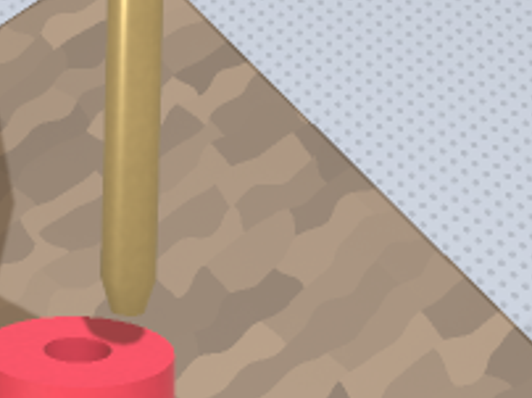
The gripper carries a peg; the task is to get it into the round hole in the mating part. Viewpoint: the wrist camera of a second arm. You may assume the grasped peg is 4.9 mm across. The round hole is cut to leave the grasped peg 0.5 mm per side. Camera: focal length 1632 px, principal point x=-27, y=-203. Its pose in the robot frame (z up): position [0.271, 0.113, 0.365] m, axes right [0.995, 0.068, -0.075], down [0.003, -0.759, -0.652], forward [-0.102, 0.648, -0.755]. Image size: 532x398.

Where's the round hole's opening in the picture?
x=77, y=349
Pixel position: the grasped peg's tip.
x=127, y=311
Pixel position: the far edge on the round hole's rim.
x=78, y=337
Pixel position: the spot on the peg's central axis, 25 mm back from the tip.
x=134, y=17
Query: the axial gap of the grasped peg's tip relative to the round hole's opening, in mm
3.0 mm
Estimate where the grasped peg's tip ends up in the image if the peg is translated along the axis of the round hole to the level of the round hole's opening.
x=127, y=345
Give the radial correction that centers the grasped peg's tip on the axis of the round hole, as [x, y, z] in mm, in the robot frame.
[-4.2, -0.9, 1.0]
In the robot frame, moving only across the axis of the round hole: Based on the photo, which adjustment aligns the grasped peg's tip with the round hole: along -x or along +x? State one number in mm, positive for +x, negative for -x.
-4.2
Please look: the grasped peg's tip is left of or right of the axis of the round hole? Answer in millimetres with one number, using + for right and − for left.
4.3
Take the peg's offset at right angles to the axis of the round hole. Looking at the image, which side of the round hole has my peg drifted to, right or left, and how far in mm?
Right, 4.3 mm
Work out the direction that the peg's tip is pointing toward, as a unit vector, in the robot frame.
[-0.02, -0.78, -0.62]
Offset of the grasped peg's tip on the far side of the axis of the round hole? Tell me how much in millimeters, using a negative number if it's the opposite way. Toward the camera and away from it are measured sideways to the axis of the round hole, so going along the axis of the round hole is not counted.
1.3
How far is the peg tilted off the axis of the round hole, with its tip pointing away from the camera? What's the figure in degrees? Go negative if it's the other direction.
-4
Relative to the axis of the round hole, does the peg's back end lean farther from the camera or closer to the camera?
Farther
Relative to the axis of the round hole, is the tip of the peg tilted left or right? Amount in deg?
Left, 1 degree
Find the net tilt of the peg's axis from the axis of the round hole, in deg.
4 degrees
